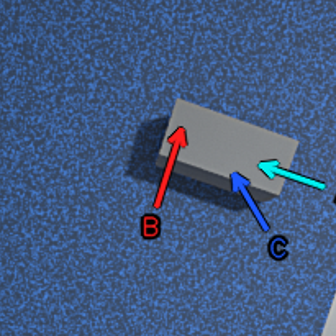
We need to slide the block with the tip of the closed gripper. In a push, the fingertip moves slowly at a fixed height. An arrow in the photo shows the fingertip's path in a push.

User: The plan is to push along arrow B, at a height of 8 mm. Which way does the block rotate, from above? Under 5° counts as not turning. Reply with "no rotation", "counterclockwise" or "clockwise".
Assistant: clockwise
